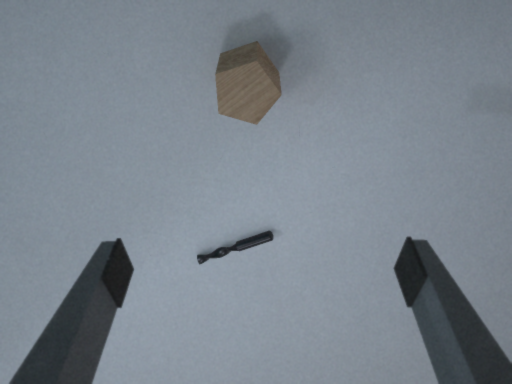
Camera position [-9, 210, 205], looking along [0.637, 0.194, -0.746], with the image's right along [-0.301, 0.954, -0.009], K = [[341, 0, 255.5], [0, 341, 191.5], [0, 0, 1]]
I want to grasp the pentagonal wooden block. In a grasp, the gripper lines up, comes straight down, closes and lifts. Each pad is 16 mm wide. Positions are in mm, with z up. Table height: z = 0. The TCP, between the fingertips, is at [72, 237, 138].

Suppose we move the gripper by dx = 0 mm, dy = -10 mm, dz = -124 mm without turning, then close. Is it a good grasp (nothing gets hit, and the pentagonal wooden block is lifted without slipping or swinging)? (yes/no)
yes
